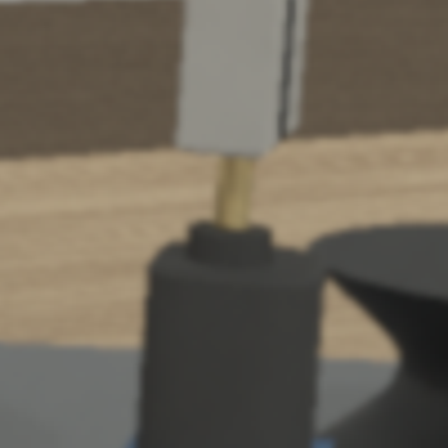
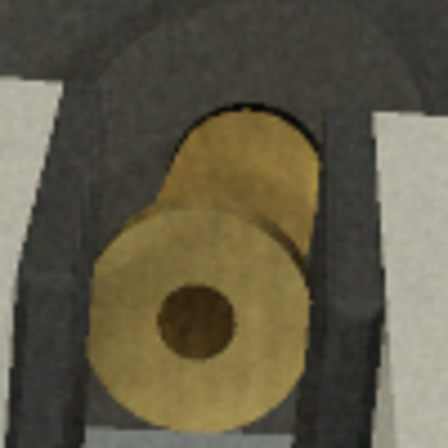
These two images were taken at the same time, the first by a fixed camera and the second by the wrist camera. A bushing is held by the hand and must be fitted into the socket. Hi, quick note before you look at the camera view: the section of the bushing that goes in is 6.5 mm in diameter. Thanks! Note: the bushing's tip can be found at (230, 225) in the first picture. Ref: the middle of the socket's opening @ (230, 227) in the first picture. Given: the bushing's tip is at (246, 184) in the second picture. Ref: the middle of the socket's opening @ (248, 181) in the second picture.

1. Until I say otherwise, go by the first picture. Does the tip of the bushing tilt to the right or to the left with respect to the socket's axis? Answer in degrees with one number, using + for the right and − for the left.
-1
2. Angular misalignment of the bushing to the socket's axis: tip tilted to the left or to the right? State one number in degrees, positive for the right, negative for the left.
-1
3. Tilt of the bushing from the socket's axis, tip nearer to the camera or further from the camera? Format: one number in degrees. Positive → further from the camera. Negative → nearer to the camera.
-4
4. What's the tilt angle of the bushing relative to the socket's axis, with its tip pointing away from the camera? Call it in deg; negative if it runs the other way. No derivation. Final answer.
-4
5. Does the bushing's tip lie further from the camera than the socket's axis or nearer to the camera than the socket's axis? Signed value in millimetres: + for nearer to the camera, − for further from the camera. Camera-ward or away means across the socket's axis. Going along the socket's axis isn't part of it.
-0.1
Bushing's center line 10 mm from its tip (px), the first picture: (235, 169)
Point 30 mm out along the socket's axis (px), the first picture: (242, 59)
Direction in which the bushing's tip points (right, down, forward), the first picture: [-0.09, 0.98, 0.16]
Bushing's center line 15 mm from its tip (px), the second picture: (211, 282)
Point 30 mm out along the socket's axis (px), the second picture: (236, 409)
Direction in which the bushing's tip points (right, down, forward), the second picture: [0.09, -0.33, 0.94]
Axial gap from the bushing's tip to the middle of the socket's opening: 0.4 mm
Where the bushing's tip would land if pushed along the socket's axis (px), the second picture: (246, 182)
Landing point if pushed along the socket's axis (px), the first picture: (230, 227)
